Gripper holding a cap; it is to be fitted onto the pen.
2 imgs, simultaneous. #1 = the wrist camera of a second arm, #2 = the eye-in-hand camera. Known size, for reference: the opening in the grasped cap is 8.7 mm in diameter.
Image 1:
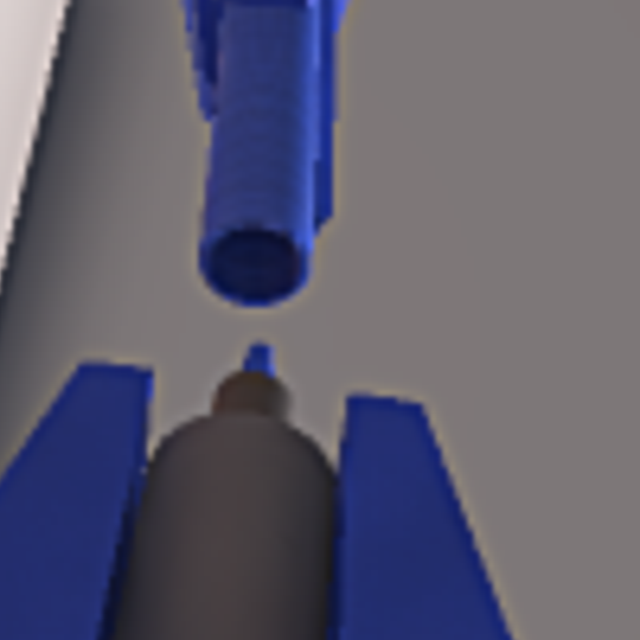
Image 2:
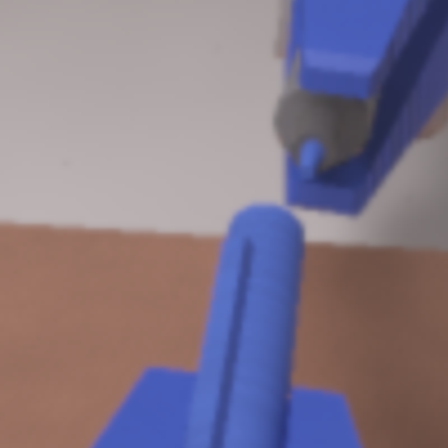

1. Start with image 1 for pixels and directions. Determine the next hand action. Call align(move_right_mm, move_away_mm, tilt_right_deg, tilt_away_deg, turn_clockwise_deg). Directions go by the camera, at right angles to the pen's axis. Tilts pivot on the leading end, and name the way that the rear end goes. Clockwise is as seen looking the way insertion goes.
align(1.6, -3.1, 3, 5, 0)
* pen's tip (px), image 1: (259,352)
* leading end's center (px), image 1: (254,265)
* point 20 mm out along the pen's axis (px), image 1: (277,226)
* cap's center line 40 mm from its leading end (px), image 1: (270,35)
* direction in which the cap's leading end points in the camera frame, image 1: [-0.08, 0.65, -0.76]
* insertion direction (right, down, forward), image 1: [-0.12, 0.58, -0.81]
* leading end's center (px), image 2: (266,236)
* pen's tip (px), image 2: (306,172)
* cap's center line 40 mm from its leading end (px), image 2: (239,420)
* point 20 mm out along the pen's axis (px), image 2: (287,236)
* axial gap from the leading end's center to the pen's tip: 17.7 mm
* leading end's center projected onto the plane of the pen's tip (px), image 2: (284,179)
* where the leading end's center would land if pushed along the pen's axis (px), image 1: (237,378)
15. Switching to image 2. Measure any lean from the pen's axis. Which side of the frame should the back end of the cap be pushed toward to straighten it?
Left
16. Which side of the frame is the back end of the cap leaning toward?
Right
